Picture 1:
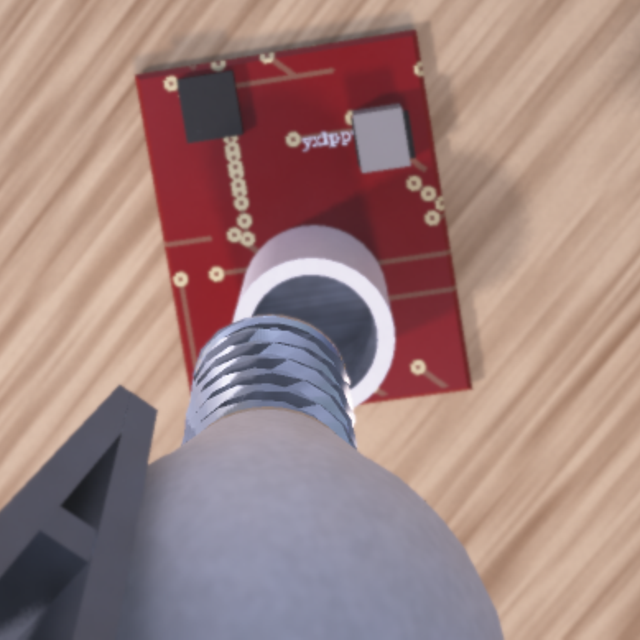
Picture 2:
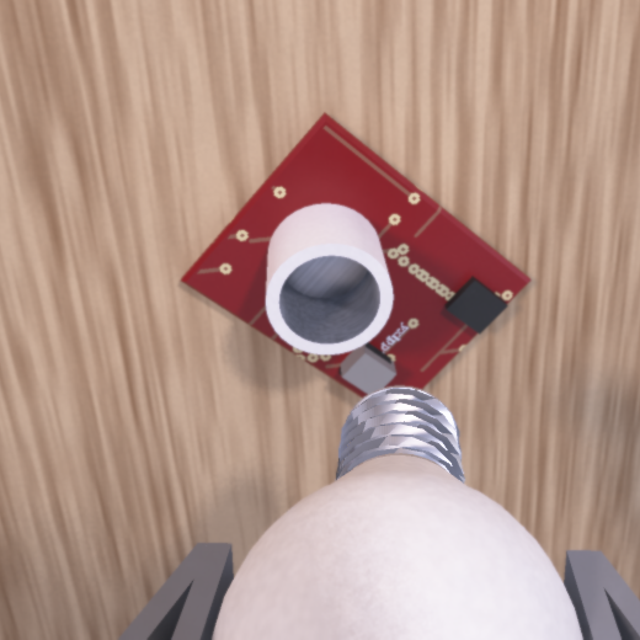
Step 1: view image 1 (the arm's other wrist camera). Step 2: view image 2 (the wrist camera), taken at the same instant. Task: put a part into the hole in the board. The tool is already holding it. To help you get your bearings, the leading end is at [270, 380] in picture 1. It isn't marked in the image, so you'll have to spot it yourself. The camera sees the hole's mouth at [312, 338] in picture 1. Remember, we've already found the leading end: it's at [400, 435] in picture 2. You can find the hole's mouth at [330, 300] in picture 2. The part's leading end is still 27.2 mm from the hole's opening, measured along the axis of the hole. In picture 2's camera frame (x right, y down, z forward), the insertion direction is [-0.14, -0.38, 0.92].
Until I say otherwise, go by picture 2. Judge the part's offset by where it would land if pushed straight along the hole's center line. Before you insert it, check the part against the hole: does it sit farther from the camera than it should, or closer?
Farther
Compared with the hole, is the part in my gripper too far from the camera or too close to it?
It's too far from the camera.
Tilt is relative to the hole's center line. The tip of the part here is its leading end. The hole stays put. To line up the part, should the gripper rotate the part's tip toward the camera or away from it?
Rotate the tip 8.2° toward the camera.
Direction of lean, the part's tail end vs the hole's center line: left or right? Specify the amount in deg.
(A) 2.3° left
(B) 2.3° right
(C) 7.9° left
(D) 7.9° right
C
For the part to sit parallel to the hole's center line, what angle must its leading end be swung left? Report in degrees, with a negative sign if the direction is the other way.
+7.9
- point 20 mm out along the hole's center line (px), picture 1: [309, 414]
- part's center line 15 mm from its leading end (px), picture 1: [268, 500]
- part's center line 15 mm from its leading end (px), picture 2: [399, 523]
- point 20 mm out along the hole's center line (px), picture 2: [339, 382]
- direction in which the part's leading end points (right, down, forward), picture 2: [0.02, -0.26, 0.97]
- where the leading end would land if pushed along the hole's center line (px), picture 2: [374, 314]
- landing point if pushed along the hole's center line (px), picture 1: [284, 284]
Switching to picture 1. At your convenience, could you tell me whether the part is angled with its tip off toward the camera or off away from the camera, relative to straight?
Toward
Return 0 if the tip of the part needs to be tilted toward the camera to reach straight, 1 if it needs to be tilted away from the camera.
1
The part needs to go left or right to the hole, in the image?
Right
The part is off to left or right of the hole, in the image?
Left
